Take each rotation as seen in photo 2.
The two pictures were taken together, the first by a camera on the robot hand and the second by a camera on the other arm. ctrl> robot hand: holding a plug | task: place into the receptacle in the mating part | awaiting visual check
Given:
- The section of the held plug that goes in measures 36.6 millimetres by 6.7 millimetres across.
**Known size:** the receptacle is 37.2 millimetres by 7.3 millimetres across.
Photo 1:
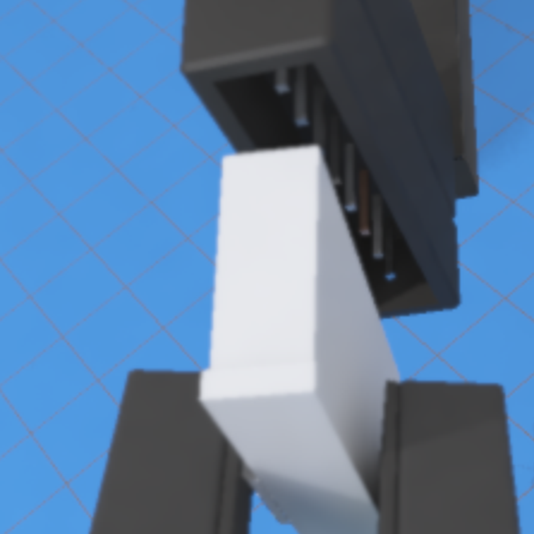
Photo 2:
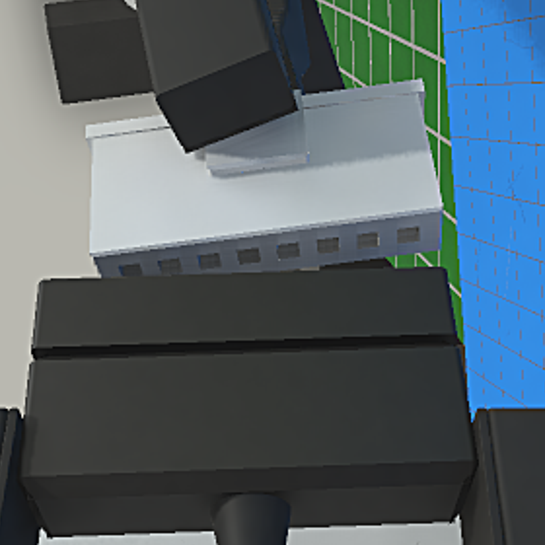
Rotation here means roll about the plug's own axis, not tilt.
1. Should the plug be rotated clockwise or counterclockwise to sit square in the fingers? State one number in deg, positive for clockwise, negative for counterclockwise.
-12
